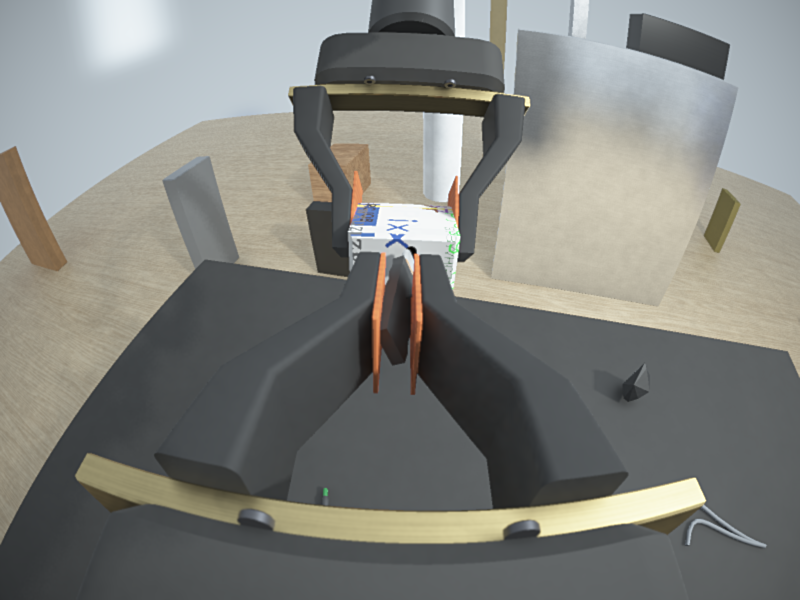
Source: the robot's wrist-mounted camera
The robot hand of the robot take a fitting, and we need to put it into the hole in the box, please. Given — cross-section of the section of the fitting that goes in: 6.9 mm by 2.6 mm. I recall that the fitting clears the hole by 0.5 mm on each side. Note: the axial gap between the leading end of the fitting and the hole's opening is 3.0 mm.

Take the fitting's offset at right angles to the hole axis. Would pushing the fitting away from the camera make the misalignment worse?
No

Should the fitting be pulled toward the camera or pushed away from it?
pushed

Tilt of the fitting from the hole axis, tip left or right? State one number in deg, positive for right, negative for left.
6

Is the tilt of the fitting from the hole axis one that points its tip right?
Yes

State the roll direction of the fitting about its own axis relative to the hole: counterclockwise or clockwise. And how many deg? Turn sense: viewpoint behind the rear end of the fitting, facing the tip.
24° counterclockwise

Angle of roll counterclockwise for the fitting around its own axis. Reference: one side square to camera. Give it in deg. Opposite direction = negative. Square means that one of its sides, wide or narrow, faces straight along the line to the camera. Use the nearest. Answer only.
32

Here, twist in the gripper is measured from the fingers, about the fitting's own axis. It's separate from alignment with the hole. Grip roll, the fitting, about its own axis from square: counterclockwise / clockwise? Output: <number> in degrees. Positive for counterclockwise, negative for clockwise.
24

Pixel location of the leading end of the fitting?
(408, 258)

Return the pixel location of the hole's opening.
(410, 256)

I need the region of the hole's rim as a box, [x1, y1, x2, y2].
[405, 246, 416, 266]

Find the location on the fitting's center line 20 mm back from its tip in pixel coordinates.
(401, 290)

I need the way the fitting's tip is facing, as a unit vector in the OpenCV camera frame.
[0.12, -0.56, 0.82]

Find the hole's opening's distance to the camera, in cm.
12.7 cm

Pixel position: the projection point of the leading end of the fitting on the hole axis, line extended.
(411, 261)

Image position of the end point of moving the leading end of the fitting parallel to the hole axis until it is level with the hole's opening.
(408, 253)

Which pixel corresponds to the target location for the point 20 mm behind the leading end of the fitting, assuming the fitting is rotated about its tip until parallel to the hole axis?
(408, 291)
